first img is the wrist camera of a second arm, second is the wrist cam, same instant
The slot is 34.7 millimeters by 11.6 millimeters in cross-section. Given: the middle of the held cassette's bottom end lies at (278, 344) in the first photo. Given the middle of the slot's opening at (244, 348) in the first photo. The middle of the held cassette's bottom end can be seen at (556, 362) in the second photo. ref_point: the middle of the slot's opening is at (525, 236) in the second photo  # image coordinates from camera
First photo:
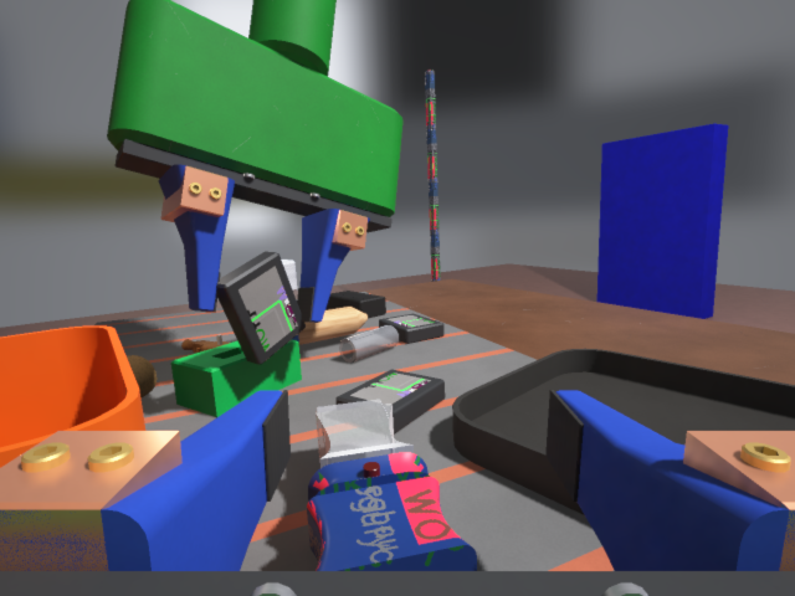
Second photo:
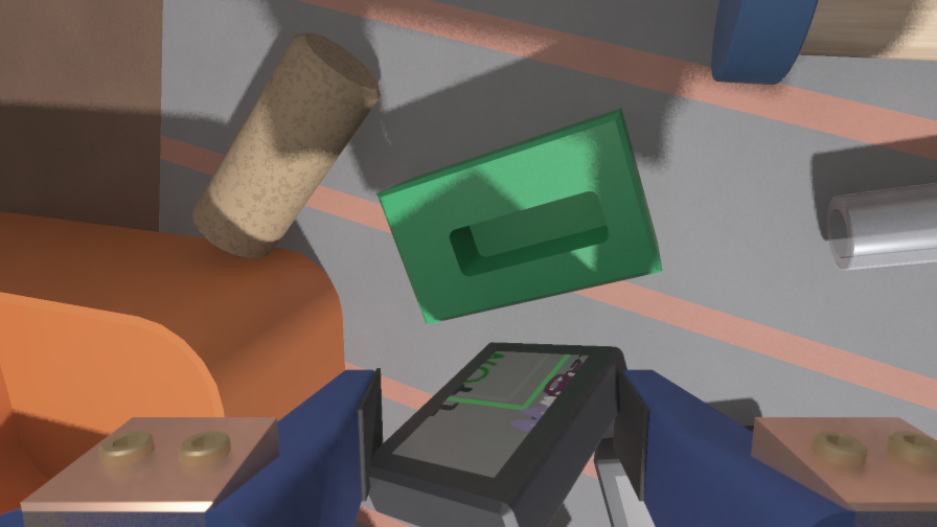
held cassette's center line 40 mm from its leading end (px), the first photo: (249, 276)
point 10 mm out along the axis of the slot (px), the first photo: (242, 331)
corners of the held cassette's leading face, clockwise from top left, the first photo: (249, 361), (293, 326), (304, 328), (260, 364)
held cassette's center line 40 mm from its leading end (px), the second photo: (449, 491)
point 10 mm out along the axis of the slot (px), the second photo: (516, 248)
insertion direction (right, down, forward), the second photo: [0.27, -0.30, 0.92]
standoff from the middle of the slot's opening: 6.0 mm
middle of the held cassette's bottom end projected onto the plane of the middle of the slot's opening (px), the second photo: (560, 350)
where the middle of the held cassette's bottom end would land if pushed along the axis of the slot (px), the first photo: (279, 355)

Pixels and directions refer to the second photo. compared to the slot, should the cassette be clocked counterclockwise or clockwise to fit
counterclockwise

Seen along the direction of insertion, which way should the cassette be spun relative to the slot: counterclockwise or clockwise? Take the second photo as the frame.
It should be spun counterclockwise.

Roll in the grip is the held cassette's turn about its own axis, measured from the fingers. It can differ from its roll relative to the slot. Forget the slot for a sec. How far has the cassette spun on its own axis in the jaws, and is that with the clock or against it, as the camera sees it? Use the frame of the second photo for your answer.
21.7 degrees against the clock

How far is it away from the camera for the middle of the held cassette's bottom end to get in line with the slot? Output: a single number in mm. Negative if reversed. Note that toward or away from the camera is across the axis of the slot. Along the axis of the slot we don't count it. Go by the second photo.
-22.5

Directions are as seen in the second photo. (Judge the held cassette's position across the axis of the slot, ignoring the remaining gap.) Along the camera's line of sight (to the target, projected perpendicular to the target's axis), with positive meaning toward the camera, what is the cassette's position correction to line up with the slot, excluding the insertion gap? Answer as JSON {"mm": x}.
{"mm": 22.5}

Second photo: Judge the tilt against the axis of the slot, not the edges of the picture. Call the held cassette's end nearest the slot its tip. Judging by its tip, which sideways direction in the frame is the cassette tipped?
Right

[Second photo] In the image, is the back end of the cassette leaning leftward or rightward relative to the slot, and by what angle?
Leftward, 14.9°

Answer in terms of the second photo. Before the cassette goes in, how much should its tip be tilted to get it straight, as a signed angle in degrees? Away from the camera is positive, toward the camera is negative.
+15.2°

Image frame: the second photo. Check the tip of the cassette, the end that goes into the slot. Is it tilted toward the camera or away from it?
Toward the camera

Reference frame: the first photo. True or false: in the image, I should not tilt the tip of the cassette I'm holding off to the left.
False

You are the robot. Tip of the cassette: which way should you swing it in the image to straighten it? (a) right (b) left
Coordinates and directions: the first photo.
b

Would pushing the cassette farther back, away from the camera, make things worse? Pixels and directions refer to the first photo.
No
